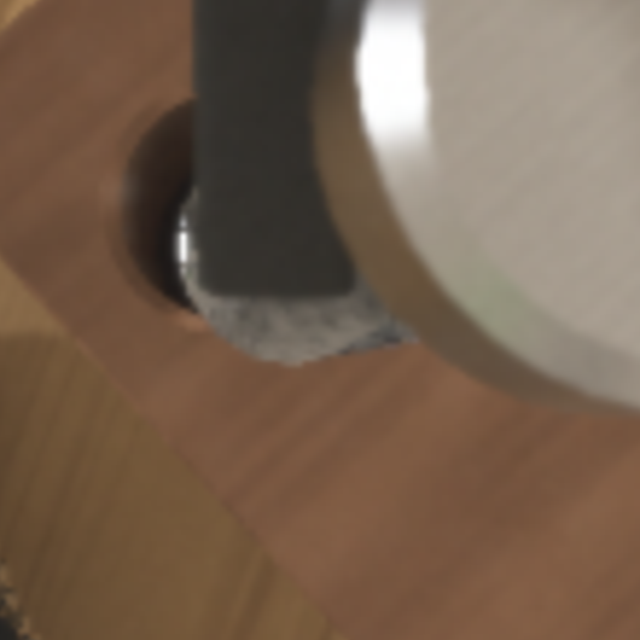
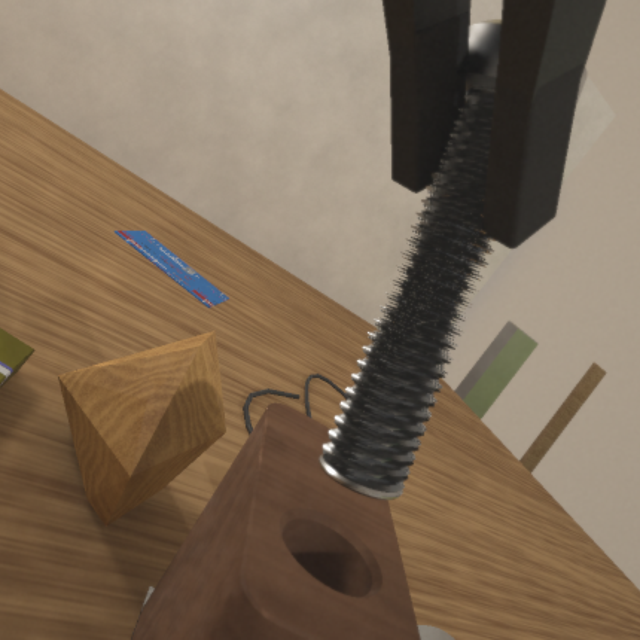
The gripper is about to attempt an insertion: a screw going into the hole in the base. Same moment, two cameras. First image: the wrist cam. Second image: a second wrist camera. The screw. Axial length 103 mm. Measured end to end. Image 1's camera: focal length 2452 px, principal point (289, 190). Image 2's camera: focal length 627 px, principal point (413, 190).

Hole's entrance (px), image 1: (233, 203)
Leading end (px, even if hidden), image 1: (288, 249)
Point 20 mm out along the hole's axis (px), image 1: (227, 184)
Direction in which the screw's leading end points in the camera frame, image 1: [-0.18, 0.10, 0.98]
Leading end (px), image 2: (359, 478)
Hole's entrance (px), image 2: (331, 549)
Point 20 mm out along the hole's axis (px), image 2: (383, 463)
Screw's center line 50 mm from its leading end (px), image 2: (444, 260)
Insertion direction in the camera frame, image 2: [-0.53, 0.85, -0.05]
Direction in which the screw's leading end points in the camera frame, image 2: [-0.37, 0.92, -0.13]
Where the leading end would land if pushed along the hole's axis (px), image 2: (328, 528)
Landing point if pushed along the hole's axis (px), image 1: (289, 257)
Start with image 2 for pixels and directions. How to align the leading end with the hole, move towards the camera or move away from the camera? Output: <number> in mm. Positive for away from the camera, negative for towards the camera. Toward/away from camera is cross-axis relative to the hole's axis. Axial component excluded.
-6.5
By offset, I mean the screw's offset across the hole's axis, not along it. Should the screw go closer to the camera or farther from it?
Closer
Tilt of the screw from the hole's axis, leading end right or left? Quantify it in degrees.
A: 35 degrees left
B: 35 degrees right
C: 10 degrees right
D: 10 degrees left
C
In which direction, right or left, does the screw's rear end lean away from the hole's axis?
Left
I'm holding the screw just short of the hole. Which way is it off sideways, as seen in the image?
Left.
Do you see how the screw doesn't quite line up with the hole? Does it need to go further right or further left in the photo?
It needs to go further right.
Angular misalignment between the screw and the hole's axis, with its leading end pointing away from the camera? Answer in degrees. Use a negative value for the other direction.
-3
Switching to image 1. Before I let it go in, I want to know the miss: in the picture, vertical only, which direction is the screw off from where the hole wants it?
Down
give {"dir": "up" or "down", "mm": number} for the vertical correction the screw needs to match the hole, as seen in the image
{"dir": "up", "mm": 4.9}
